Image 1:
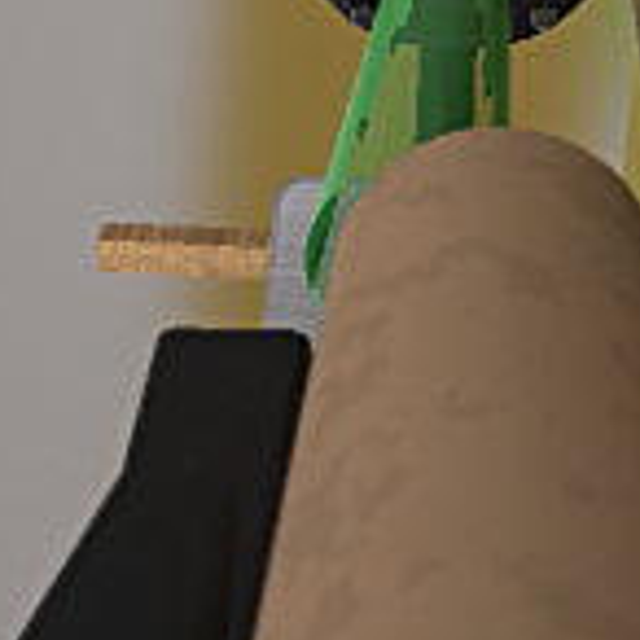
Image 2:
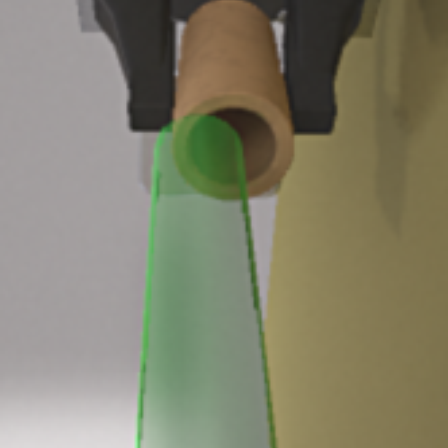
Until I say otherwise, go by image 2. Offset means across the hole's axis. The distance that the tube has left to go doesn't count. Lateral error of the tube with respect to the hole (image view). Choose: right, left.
Left
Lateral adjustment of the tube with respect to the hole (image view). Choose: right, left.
Right
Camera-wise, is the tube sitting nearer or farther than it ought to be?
nearer
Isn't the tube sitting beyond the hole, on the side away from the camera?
No
